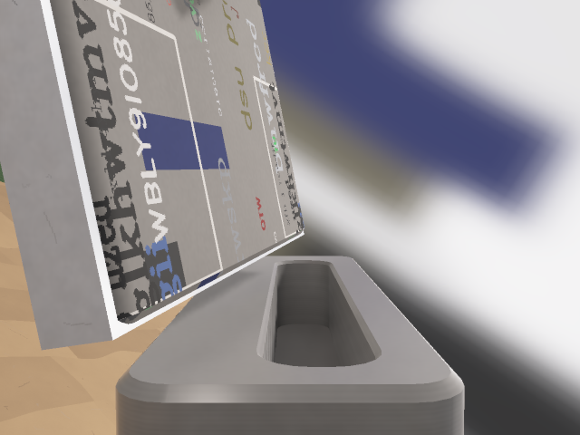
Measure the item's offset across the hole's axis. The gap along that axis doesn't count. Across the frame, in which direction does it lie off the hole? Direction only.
left
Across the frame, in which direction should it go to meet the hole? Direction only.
right
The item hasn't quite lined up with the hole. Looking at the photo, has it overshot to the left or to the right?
It has overshot to the left.
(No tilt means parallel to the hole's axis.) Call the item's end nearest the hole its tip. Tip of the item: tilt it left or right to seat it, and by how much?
Left by 11°
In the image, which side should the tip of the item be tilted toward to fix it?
Left
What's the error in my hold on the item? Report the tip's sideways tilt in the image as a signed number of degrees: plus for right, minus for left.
11°
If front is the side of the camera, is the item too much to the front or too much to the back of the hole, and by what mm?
Too much to the front, 9 mm.
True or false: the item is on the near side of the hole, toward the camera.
True
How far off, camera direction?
9 mm too close to the camera.
